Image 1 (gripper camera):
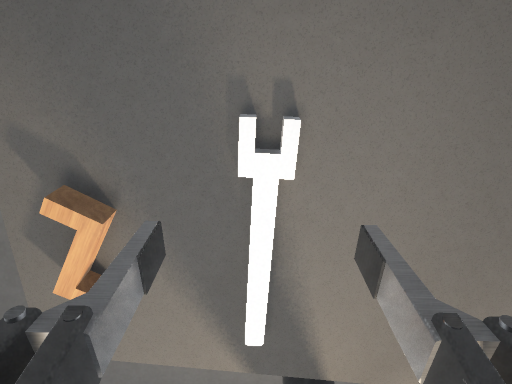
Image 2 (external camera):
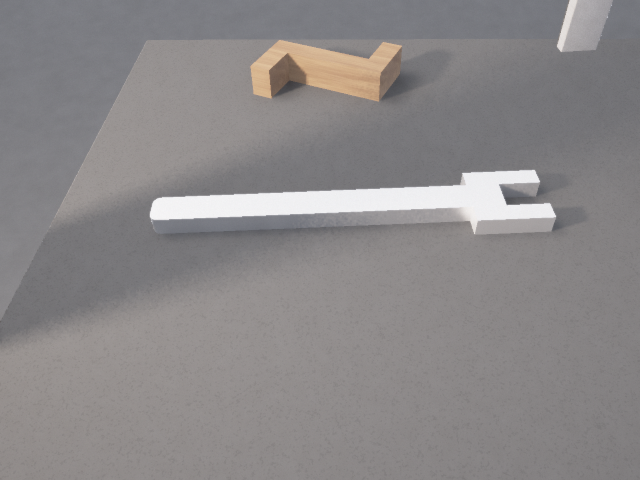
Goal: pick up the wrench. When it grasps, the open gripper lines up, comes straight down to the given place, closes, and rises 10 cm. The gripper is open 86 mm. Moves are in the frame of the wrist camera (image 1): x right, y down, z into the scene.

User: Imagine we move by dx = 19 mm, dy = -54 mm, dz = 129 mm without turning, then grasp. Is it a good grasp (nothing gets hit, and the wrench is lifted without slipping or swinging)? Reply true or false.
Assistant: false

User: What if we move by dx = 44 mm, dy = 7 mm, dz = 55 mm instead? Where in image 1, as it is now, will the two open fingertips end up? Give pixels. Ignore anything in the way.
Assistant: (261, 235) and (395, 237)

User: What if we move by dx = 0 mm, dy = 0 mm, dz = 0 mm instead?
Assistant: (163, 238) and (357, 242)

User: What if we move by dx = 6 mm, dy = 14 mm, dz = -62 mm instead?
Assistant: (102, 348) and (485, 355)

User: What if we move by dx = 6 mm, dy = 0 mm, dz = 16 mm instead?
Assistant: (185, 233) and (357, 236)

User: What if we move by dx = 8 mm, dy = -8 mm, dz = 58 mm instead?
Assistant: (205, 211) and (338, 214)

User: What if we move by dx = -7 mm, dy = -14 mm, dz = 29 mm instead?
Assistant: (168, 203) and (325, 206)

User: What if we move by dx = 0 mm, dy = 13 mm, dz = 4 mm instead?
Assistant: (166, 264) and (354, 268)

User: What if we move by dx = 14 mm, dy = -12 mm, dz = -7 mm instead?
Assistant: (191, 213) and (395, 217)
